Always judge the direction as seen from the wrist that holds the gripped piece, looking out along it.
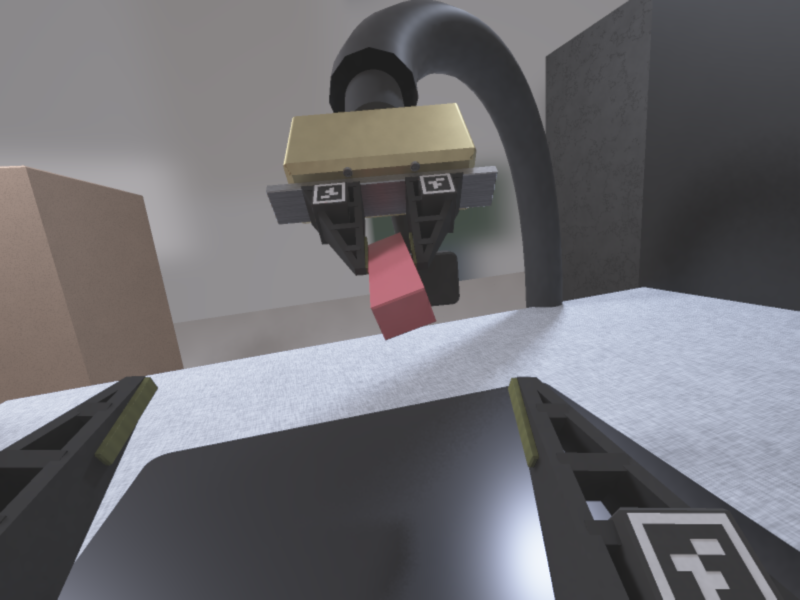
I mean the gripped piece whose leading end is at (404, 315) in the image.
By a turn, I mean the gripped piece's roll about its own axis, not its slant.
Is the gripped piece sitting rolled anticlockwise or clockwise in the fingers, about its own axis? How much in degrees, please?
16° clockwise
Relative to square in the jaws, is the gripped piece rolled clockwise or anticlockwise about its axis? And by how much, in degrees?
16° clockwise
